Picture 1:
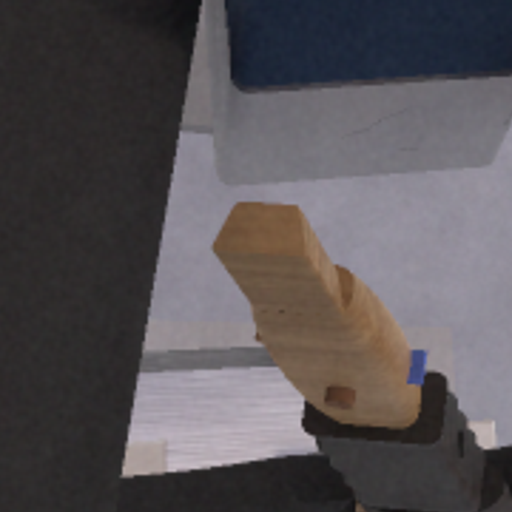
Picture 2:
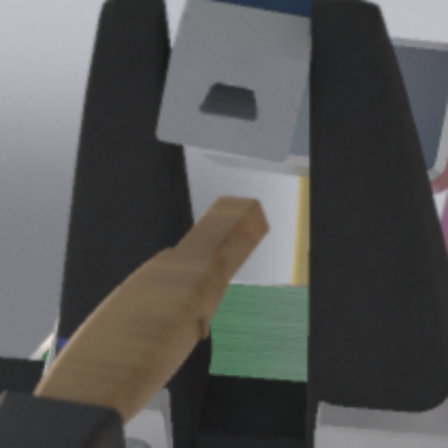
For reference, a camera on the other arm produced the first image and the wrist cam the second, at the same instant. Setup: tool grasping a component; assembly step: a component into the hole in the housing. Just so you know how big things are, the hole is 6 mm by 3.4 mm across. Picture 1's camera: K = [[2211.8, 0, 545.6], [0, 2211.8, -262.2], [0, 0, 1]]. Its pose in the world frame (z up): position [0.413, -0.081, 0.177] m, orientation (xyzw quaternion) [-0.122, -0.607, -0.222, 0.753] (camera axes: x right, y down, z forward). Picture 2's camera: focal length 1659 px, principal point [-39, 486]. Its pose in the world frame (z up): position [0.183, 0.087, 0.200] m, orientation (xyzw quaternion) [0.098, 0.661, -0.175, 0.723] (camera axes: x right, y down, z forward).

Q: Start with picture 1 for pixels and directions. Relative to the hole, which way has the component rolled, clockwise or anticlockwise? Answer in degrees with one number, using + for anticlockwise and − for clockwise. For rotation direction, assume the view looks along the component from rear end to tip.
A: +14
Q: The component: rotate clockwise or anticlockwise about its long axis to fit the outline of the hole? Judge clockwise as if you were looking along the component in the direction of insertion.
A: Clockwise
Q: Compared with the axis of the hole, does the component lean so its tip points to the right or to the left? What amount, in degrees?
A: 16 deg left
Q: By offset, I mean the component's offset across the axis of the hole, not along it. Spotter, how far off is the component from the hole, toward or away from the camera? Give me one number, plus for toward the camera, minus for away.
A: +1.4 mm
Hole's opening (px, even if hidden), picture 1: [348, 69]
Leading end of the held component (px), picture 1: [262, 227]
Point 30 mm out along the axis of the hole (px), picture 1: [297, 253]
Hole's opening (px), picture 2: [230, 102]
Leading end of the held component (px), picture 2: [240, 212]
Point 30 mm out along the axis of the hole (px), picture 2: [204, 239]
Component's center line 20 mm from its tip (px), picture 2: [153, 316]
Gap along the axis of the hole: 22.4 mm
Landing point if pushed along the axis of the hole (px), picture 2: [256, 112]
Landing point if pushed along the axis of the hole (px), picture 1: [295, 84]
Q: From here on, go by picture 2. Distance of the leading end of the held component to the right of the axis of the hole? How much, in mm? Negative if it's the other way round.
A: +2.7
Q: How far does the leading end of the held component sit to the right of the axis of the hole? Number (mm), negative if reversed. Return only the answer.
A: +2.7
